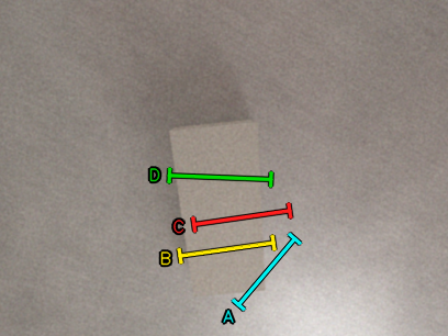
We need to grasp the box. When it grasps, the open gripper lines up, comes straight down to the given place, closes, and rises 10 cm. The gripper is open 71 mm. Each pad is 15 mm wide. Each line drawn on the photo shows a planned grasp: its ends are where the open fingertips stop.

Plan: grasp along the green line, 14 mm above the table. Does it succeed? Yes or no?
Yes
